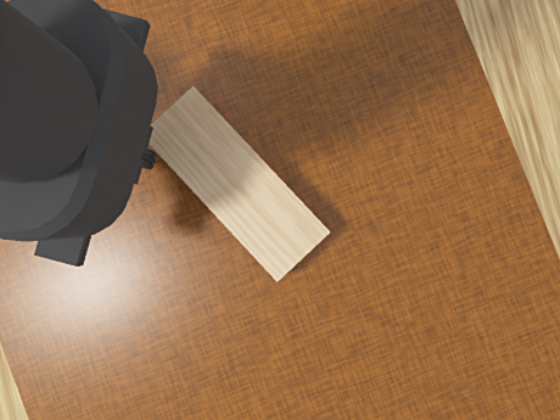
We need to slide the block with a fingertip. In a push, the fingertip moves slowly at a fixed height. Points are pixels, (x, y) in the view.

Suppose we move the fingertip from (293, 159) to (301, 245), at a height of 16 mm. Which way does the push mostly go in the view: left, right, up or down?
down

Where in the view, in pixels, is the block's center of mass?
(238, 185)

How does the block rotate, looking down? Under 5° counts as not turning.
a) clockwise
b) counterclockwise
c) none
a
